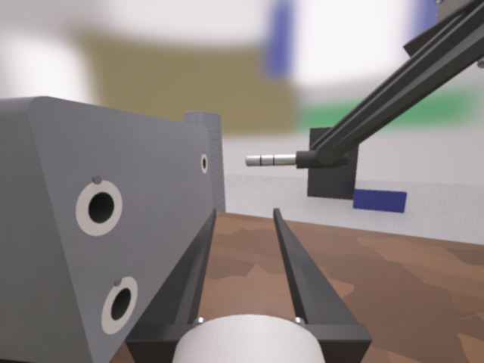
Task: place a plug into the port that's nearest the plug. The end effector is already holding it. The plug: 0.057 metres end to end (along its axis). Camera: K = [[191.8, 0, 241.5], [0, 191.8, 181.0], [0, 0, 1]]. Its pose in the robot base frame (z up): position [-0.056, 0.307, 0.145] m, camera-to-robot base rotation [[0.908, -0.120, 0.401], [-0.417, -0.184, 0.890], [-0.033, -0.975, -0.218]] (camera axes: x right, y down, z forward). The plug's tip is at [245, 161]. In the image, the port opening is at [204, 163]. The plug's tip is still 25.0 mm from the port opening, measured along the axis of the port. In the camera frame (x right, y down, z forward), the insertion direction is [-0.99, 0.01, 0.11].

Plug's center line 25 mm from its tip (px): [287, 160]
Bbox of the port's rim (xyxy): [202, 157, 206, 169]
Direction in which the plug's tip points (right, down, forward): [-0.98, 0.01, 0.19]
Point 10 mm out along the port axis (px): [220, 163]
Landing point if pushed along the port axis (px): [205, 162]
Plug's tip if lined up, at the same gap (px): [245, 162]

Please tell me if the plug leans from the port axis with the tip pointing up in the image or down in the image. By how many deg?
0 degrees

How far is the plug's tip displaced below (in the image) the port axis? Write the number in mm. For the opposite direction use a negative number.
-0.6

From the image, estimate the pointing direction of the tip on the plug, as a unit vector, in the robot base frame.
[-0.81, 0.58, -0.02]

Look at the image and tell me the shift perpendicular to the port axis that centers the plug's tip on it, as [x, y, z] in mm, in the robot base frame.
[-1.7, -2.8, -0.2]

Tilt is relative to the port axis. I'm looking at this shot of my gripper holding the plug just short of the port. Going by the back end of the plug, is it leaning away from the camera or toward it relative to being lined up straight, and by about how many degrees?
Toward the camera, 5°

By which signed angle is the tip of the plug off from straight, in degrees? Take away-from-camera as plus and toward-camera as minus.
+5°

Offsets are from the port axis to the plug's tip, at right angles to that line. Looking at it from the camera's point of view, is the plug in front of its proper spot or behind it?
behind
